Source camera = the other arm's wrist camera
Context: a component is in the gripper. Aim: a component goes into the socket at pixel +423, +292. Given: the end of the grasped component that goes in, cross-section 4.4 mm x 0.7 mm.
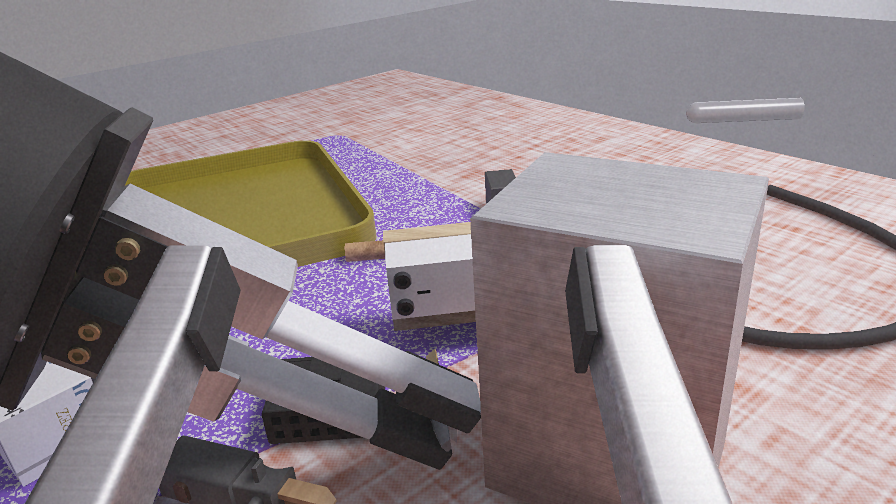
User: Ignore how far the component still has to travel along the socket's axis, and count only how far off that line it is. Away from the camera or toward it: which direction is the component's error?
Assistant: Away from the camera.

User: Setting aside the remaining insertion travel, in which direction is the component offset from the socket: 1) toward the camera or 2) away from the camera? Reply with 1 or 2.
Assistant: 2

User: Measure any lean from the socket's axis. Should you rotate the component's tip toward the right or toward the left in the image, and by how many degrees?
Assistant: Toward the right, 2°

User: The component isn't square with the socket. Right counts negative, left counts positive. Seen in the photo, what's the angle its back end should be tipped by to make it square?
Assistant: 2°

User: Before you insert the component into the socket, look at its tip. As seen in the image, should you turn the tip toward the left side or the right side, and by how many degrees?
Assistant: The right side, 2 degrees

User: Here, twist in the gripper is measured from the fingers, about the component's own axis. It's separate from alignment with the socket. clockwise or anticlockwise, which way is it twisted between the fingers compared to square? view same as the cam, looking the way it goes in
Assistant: clockwise

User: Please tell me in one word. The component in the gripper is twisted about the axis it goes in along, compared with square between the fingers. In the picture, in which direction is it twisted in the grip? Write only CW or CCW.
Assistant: CW

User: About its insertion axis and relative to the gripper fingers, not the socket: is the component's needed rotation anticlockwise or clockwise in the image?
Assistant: anticlockwise

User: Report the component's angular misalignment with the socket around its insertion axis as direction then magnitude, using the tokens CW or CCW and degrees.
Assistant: CCW 38

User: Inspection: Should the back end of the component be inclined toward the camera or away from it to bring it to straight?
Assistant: The back end should be inclined 3° away from the camera.

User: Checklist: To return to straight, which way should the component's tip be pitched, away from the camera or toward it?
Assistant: The tip should be pitched 3° toward the camera.

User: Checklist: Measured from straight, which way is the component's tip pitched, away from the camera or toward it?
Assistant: The tip is pitched 3° away from the camera.
